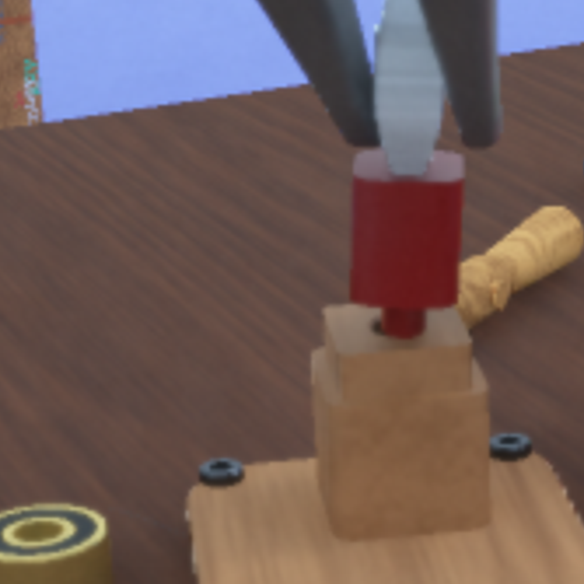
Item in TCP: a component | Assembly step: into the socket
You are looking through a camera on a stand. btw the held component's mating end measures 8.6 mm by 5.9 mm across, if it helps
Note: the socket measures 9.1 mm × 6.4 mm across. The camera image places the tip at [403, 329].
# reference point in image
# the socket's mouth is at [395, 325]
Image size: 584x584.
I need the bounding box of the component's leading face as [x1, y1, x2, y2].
[382, 319, 424, 338]
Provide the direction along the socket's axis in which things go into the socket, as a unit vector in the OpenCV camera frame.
[0.05, 0.89, 0.46]
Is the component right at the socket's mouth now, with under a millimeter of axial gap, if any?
yes
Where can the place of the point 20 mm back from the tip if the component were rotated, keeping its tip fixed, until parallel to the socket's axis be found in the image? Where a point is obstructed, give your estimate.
[398, 180]
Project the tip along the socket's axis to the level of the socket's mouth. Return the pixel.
[403, 332]
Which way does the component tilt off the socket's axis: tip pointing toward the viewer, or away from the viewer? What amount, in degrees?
1° toward
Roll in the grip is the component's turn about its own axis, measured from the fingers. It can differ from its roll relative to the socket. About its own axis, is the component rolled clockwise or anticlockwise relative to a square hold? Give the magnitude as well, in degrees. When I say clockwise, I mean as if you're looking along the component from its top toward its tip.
10° anticlockwise
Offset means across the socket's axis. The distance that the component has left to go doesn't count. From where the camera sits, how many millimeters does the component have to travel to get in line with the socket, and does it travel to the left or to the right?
1.1 mm, to the left
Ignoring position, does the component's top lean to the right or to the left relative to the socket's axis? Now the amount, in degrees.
4° right
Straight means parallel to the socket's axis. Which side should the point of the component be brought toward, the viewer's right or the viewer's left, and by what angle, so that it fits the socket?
The viewer's right, 4°
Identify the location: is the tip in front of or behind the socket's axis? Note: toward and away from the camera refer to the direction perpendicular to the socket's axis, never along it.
in front
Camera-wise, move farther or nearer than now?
Farther
